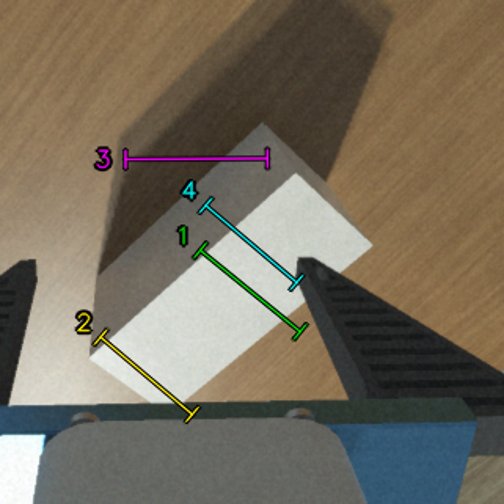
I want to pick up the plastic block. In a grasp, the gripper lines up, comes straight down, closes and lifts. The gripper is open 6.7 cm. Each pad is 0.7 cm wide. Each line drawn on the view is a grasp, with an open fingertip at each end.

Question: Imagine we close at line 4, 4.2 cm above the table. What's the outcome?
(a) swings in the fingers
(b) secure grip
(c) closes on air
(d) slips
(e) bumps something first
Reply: b
